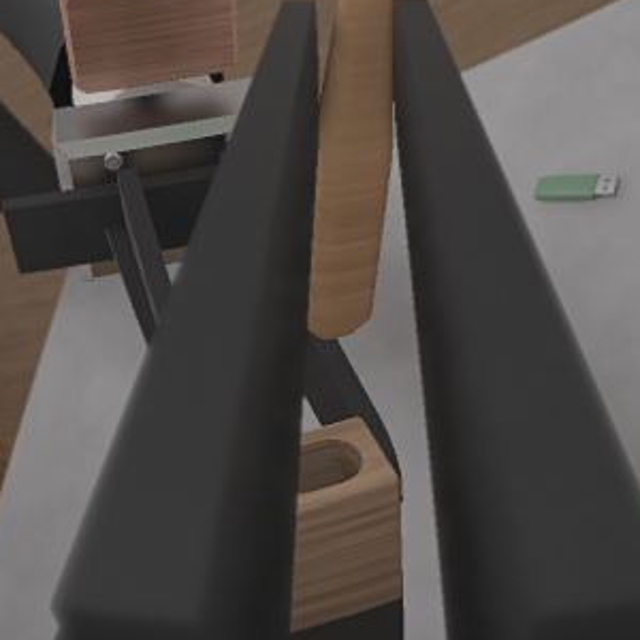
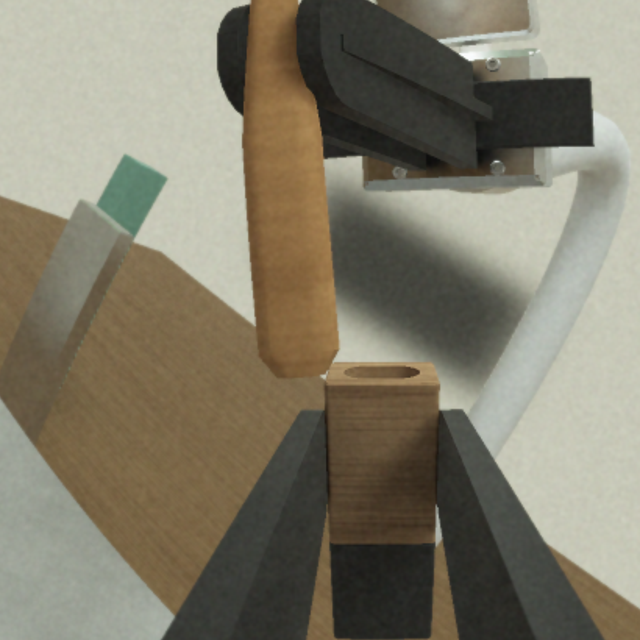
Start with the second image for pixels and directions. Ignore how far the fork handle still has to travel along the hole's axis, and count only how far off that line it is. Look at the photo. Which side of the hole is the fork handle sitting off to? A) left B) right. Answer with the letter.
A
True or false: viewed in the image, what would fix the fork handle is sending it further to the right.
True
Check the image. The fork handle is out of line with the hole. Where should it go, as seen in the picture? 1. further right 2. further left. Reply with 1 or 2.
1
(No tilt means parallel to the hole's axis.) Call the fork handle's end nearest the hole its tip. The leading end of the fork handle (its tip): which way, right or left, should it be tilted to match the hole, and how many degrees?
Left, 4°
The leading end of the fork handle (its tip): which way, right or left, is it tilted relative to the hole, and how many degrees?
Right, 4°
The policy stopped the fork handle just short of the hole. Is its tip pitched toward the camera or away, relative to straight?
Its tip is pitched toward the camera.
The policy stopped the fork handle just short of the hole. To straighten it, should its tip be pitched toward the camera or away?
Its tip should be pitched away from the camera.
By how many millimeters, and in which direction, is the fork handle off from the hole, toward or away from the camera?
25.6 mm toward the camera
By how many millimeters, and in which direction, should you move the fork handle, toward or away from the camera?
25.6 mm away from the camera
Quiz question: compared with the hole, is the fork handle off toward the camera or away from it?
Toward it
